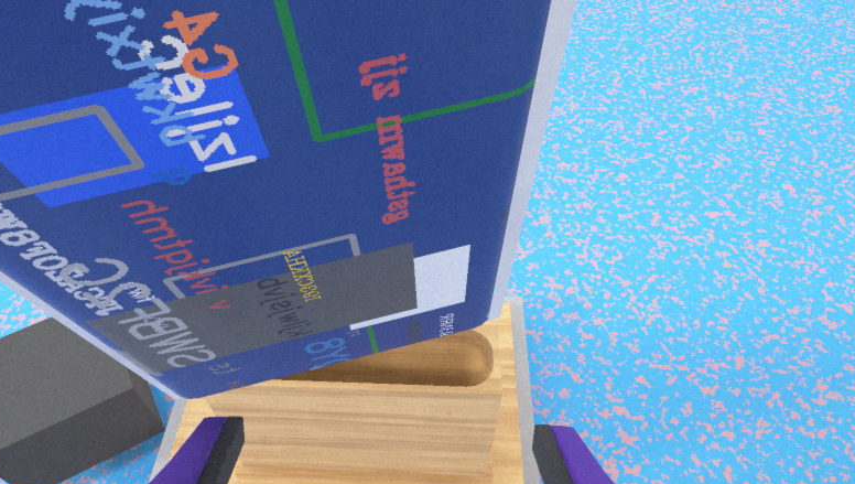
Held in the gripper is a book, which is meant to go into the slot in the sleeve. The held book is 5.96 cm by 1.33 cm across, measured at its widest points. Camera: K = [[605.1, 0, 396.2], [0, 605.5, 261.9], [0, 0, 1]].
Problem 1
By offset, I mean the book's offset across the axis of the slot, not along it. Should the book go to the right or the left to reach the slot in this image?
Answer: The right

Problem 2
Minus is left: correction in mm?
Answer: 3 mm

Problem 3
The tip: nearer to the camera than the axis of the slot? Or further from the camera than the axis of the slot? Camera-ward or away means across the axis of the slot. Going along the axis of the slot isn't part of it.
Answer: Nearer

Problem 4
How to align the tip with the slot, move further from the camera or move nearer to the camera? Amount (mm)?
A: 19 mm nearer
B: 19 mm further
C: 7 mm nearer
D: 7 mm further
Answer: D

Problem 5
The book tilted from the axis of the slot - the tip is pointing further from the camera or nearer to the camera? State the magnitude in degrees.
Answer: 12° further

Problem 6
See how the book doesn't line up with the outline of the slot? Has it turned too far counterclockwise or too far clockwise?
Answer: counterclockwise

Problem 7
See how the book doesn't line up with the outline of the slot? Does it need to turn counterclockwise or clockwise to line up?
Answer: clockwise

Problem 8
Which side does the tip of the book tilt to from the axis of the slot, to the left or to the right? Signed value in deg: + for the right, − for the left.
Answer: +4

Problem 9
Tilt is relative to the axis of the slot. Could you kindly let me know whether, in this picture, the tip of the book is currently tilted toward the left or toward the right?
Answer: The tip is tilted toward the right.
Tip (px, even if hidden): (331, 329)
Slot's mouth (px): (351, 353)
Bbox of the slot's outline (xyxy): [205, 321, 494, 387]
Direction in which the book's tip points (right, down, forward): [0.06, 0.46, 0.89]
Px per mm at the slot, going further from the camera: 4.0
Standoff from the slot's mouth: 21 mm
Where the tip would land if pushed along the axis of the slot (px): (342, 386)
